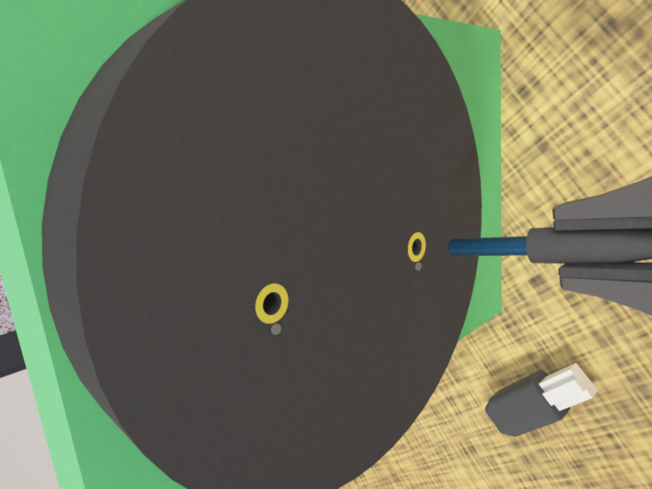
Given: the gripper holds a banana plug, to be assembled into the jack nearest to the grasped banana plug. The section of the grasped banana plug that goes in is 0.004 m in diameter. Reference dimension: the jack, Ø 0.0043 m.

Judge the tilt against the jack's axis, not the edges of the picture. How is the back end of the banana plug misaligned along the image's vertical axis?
Tilted up
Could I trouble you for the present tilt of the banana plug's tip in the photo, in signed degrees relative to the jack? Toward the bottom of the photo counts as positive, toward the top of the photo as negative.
+7°
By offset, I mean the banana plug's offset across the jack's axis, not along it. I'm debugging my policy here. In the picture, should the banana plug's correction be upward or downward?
Downward
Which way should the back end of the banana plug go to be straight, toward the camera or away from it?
Toward the camera, by 2°.
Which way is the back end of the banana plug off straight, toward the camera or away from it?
Away from the camera, by 2°.
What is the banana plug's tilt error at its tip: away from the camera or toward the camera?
The tip is off by 2° toward the camera.
